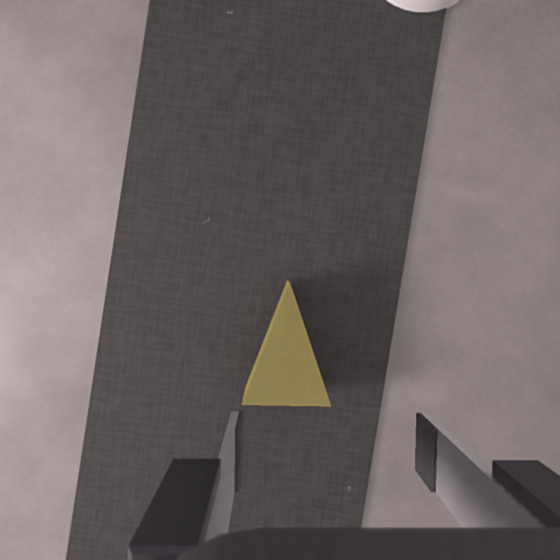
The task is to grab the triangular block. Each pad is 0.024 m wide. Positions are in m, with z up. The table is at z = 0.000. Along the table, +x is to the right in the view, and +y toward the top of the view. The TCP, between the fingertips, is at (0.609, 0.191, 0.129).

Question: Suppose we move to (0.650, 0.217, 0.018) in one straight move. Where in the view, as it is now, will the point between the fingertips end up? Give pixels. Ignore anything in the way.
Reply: (365, 334)

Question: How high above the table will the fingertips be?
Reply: 0.018 m

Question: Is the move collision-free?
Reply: No.

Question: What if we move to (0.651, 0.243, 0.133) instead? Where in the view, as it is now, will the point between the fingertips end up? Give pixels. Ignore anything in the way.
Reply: (437, 315)

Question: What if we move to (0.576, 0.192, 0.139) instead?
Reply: (245, 449)
